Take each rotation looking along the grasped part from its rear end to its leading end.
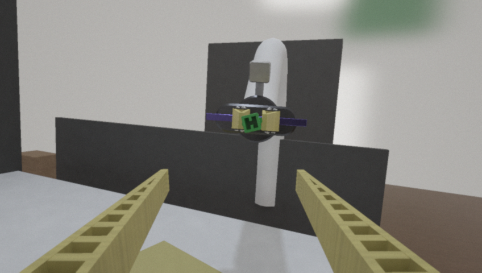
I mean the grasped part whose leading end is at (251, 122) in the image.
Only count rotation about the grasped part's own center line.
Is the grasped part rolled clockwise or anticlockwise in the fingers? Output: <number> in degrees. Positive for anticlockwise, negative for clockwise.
-16
